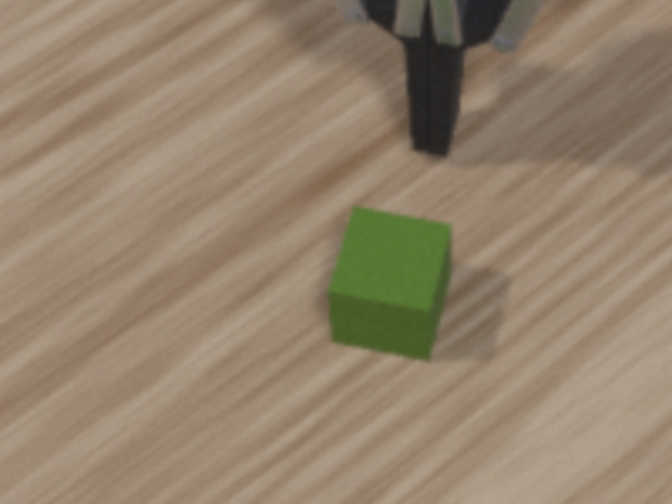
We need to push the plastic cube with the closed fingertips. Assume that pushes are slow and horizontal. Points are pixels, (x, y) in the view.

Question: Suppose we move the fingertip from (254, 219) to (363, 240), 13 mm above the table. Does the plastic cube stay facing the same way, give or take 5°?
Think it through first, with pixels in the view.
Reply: In the view, it goes mostly right.
The center of mass is at (391, 283).
The push's line passes above the center of mass.
Pushing right, above the center of mass, turns it clockwise.
Answer: No
